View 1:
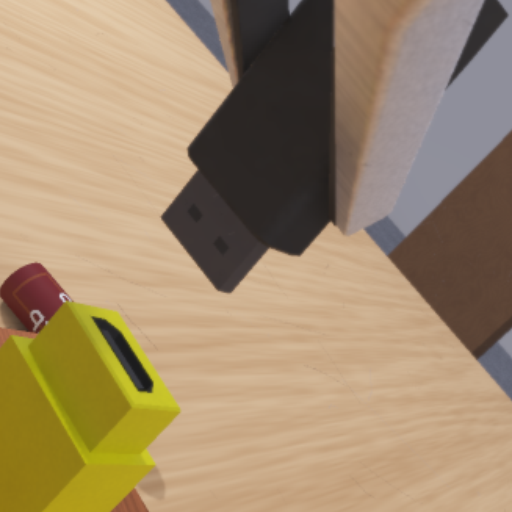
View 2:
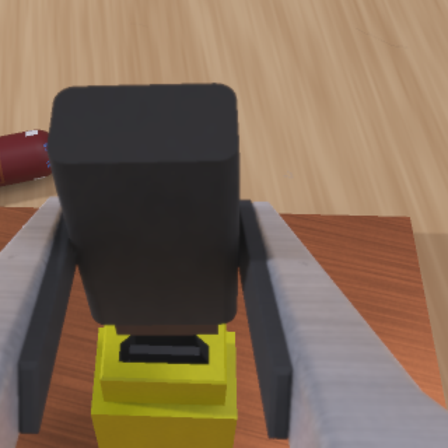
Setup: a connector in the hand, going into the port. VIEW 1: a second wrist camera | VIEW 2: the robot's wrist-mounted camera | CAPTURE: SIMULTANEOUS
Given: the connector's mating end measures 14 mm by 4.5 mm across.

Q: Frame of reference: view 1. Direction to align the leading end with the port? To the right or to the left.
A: Right
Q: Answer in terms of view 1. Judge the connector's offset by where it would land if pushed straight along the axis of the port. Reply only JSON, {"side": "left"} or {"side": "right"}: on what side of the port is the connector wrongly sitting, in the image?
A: {"side": "left"}
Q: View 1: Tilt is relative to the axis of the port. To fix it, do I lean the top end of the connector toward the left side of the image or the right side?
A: Right side
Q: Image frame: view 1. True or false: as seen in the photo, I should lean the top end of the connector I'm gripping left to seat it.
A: False
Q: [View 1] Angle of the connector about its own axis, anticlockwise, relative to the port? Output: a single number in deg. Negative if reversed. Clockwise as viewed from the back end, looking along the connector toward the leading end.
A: 1.2
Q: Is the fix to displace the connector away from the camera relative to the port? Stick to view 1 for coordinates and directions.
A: Yes
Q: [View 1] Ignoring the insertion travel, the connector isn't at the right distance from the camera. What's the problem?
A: It's too close to the camera.
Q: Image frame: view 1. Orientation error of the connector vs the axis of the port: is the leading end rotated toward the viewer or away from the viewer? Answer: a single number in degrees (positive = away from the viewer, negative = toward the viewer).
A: -1.3
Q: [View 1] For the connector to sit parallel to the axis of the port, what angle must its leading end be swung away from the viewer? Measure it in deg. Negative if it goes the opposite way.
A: 1.3
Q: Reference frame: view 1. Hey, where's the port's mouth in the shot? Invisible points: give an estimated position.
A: [125, 354]
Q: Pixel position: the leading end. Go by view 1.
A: [198, 257]
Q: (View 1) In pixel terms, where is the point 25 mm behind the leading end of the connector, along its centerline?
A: [323, 105]
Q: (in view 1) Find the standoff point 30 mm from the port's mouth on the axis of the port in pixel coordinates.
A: [263, 200]
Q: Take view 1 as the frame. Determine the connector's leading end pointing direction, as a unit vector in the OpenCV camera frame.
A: [-0.65, 0.67, 0.35]
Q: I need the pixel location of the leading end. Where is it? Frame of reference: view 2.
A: [167, 319]
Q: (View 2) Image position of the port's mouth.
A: [164, 348]
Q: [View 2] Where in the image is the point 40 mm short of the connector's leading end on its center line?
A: [147, 157]
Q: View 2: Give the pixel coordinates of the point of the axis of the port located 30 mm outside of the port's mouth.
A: [160, 259]
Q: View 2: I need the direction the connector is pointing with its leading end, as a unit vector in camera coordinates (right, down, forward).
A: [0.05, 0.69, 0.73]
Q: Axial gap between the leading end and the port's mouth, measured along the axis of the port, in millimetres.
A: 19.3 mm
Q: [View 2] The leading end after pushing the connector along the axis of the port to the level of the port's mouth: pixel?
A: [169, 371]
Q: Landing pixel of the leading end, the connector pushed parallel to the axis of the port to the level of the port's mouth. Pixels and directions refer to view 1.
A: [110, 356]
